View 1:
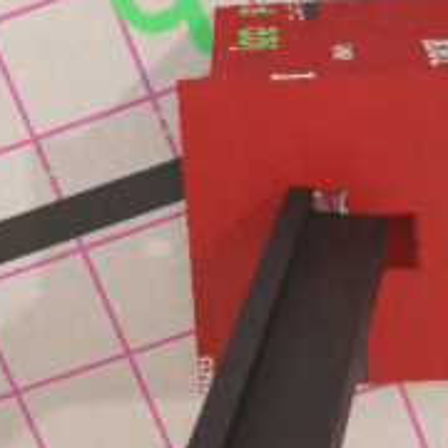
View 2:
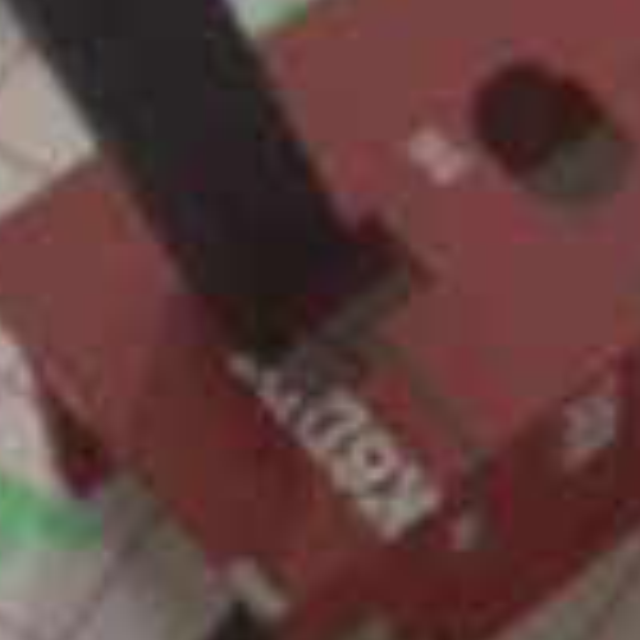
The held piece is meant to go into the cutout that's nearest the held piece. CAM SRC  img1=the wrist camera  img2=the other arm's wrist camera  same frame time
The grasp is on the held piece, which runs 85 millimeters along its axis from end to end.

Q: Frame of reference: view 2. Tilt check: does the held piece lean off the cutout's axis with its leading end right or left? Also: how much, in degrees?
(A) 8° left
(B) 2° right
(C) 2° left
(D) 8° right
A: D
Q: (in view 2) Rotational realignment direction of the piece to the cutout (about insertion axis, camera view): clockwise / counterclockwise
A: counterclockwise
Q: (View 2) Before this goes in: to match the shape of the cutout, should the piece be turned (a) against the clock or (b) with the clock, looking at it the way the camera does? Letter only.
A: a
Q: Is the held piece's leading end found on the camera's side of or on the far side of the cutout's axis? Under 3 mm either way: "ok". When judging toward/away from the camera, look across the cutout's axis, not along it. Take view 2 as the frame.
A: ok
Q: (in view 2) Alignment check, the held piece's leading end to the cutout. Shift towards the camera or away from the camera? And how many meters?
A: Towards, 0.0012 m
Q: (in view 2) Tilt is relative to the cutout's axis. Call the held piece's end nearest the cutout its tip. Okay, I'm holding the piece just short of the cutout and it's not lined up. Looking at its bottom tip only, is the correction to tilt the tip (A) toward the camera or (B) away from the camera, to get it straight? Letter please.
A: A
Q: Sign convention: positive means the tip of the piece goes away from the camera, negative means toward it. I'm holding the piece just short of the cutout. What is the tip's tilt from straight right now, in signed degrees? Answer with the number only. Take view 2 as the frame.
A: 9
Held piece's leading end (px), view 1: x=338, y=233
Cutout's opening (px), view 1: x=359, y=247
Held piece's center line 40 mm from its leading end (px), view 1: x=277, y=432
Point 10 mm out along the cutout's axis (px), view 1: x=365, y=283
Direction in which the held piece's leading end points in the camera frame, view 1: [0.19, -0.34, 0.92]
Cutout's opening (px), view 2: x=329, y=294
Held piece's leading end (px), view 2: x=275, y=270
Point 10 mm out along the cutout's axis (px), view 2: x=323, y=231
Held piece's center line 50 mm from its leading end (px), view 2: x=138, y=32
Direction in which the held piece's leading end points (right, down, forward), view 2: [0.07, 0.29, 0.95]
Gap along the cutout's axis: 0.0025 m
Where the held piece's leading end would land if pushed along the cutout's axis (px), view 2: x=277, y=286
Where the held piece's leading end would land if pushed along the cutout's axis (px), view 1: x=336, y=224
